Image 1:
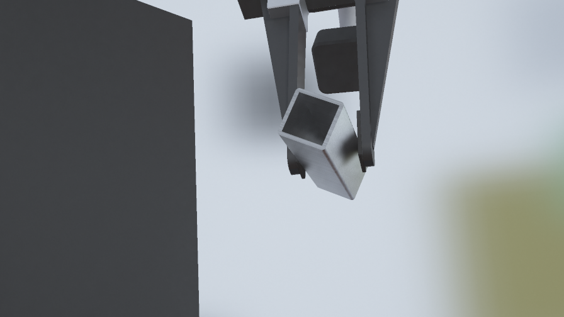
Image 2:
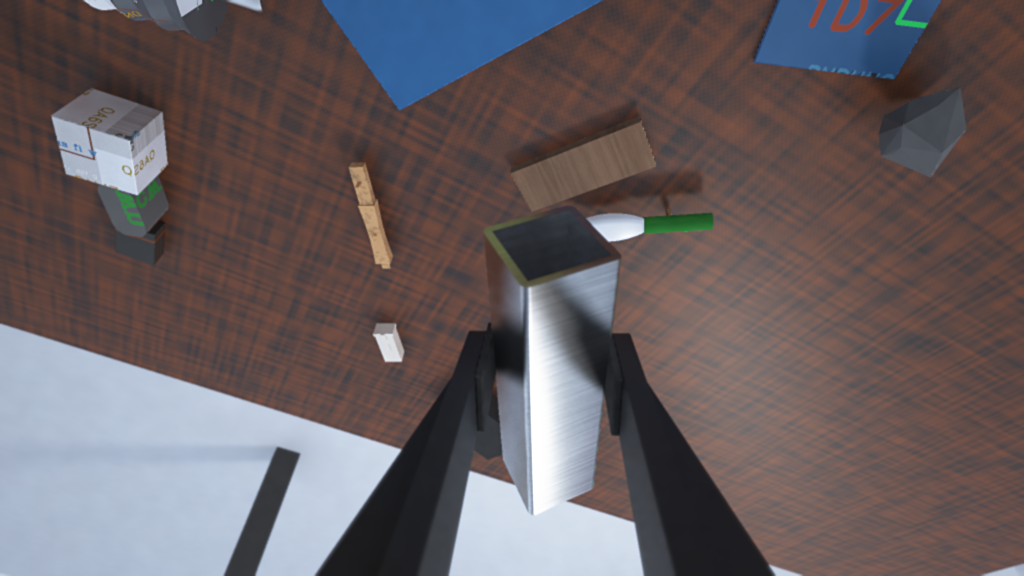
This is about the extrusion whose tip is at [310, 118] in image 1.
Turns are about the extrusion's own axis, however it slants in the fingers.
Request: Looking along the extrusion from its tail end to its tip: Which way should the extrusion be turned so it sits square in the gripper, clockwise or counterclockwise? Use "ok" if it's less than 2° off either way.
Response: Clockwise

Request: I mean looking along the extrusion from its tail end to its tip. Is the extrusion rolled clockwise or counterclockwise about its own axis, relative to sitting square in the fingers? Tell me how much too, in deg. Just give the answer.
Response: 27° counterclockwise

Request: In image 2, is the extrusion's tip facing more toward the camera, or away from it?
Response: Away

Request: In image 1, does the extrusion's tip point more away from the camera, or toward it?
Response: Toward

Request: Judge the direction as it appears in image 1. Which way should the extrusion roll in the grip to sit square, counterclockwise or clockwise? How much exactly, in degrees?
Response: 27° counterclockwise
